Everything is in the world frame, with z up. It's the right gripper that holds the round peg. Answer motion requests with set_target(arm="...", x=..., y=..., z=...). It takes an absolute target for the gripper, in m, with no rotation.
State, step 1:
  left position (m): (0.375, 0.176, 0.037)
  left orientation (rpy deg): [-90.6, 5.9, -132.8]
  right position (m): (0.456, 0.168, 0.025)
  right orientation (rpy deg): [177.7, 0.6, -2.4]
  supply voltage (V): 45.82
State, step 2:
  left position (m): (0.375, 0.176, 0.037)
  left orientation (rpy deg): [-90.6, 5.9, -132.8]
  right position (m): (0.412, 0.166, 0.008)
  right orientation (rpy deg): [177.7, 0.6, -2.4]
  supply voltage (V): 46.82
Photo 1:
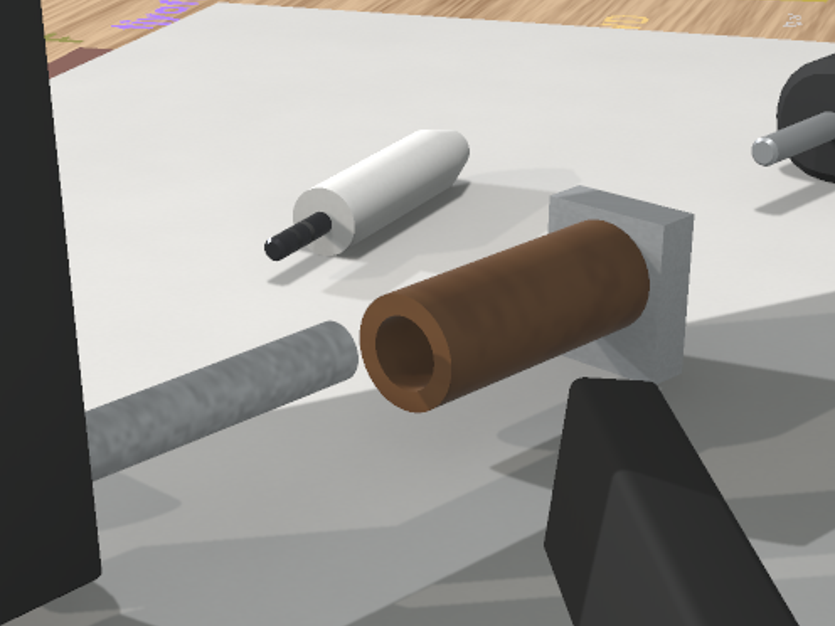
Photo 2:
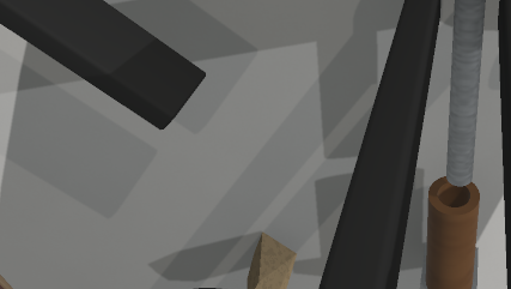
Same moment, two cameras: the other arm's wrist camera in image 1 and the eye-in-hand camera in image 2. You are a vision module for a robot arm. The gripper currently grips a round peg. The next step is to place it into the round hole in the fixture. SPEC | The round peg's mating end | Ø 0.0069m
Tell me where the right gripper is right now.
(0.412, 0.166, 0.008)
